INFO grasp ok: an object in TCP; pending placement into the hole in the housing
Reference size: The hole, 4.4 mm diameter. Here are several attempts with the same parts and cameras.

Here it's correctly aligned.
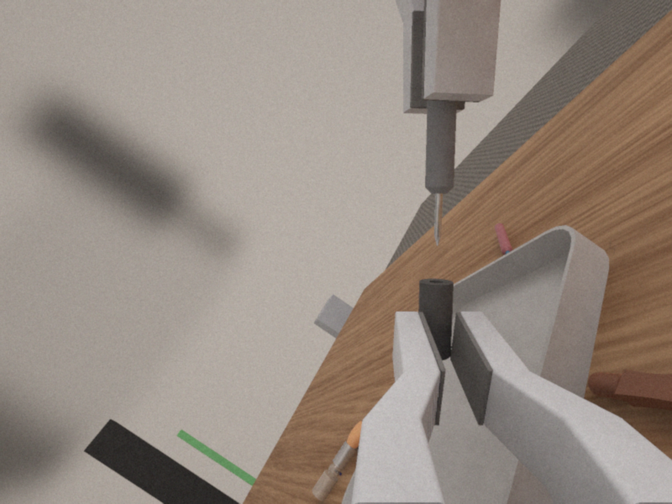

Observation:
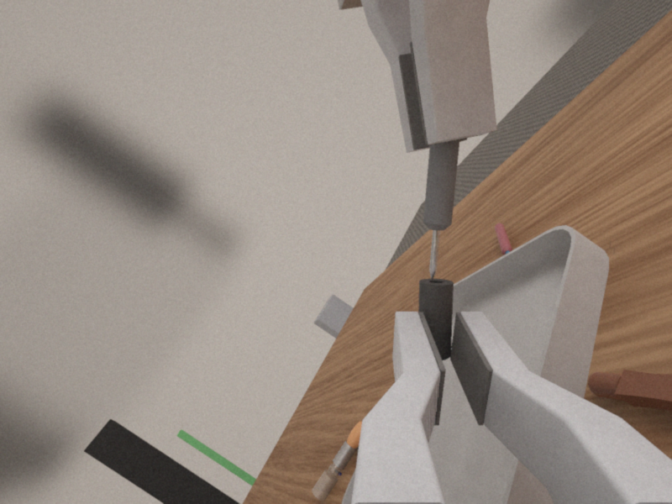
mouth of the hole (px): [436, 281]

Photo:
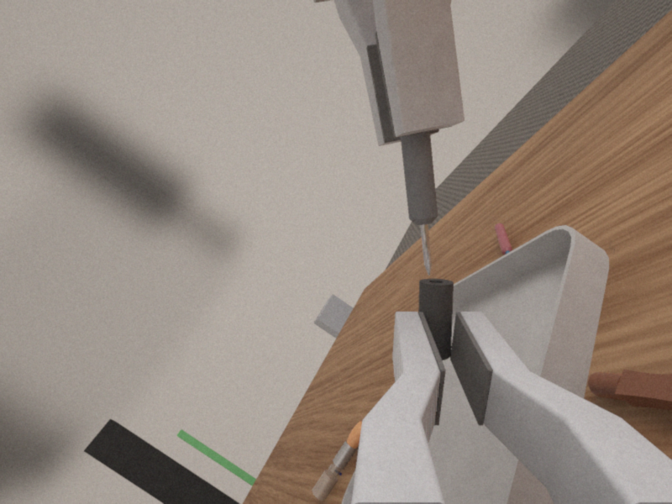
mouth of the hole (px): [436, 281]
